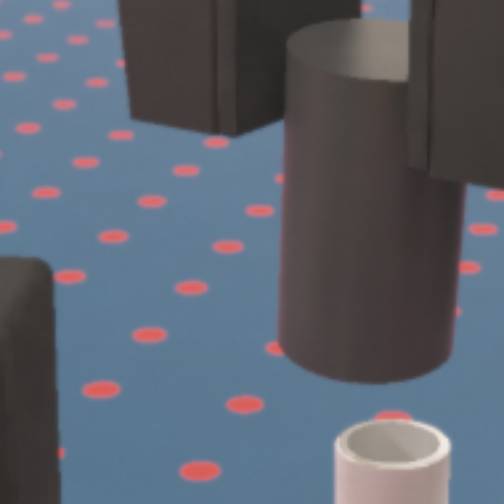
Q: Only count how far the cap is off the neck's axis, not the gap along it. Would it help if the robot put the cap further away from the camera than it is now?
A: No
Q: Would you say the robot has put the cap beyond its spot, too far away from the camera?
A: Yes
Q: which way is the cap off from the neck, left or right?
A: left
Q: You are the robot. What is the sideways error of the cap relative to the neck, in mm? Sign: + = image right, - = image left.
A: -2.7 mm
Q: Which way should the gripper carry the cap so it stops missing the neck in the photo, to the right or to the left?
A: It should carry it to the right.
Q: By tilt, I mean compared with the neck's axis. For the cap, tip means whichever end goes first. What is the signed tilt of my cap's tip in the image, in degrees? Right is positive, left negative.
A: -2°
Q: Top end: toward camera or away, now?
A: toward
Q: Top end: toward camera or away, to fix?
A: away
